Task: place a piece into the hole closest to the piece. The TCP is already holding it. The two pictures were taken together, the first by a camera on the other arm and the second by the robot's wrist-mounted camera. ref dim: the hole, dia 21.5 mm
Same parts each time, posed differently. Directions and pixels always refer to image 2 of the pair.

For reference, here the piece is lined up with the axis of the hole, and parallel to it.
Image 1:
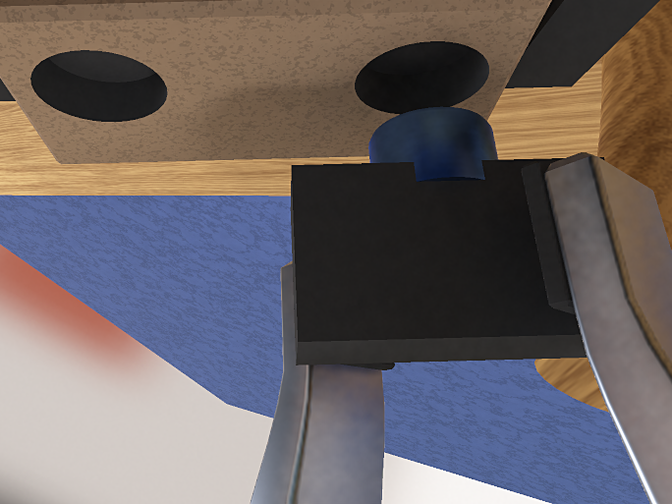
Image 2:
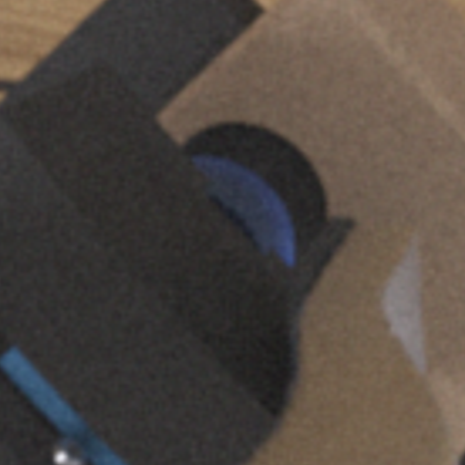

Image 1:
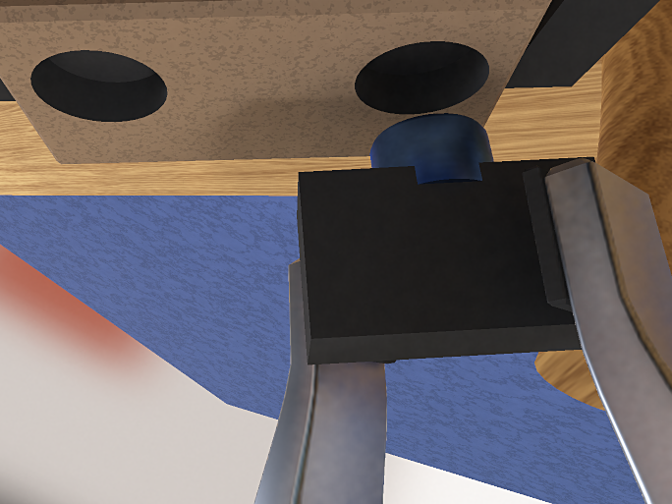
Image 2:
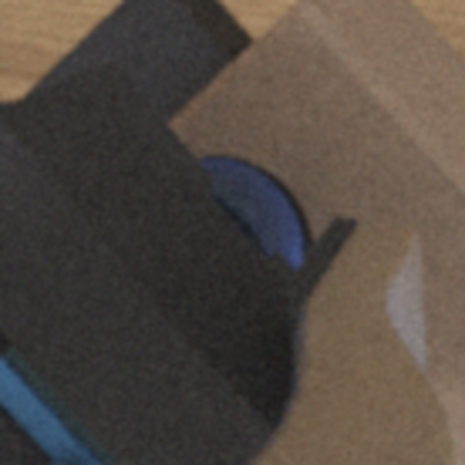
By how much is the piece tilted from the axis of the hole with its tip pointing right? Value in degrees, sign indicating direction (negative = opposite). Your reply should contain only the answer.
2
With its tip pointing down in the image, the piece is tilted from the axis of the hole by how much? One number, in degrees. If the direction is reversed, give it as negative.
0
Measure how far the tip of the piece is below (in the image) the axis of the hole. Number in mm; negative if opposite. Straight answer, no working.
-3.9
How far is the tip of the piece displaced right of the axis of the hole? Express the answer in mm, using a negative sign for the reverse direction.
3.1
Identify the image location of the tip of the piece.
(227, 233)
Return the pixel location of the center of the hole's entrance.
(229, 238)
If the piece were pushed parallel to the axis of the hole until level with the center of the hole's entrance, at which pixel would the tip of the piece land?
(250, 210)

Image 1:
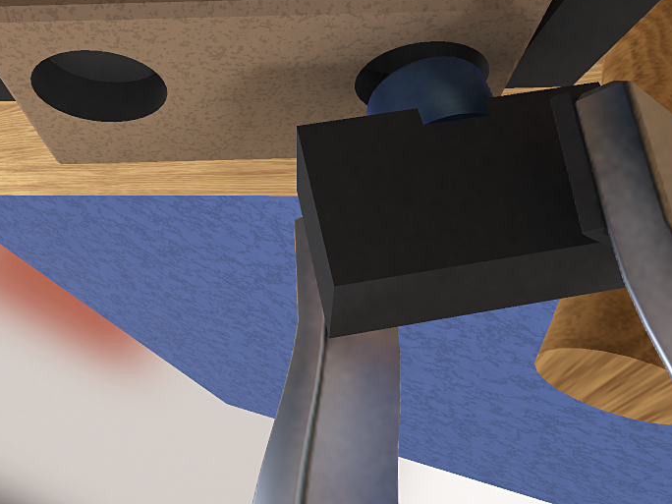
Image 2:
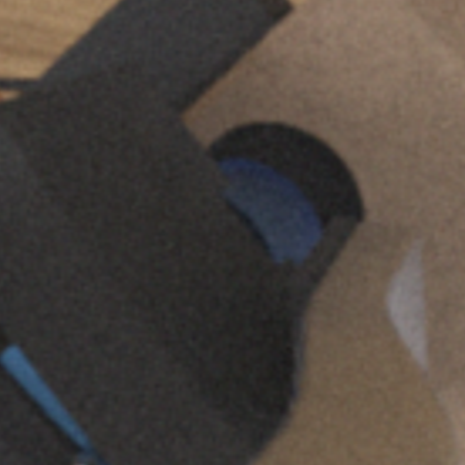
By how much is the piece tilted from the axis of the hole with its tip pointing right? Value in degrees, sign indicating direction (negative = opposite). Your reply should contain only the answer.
12
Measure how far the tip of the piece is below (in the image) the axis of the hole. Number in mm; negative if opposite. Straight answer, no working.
1.9
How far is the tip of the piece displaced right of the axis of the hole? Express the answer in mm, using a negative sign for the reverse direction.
-1.4
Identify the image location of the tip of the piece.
(254, 236)
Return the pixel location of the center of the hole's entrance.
(275, 209)
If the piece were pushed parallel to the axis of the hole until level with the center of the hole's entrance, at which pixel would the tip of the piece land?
(265, 223)

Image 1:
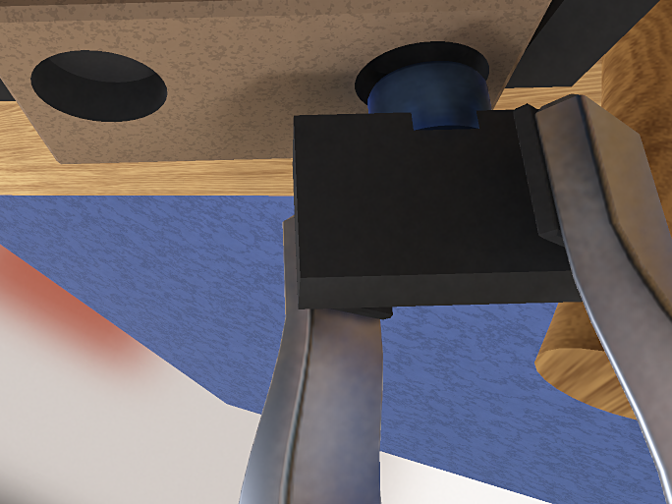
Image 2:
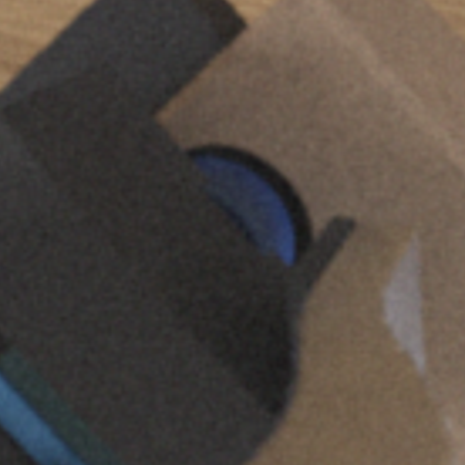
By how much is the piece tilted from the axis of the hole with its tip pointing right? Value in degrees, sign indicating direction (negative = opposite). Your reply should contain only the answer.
0
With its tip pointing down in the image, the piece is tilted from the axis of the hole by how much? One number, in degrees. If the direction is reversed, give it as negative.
0
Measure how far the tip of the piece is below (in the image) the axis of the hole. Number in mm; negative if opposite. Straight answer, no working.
-0.6
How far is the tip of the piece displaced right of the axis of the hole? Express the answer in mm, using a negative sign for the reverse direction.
-0.2
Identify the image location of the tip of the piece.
(217, 233)
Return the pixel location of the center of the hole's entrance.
(225, 231)
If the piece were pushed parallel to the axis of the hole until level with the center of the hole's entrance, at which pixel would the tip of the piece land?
(223, 227)
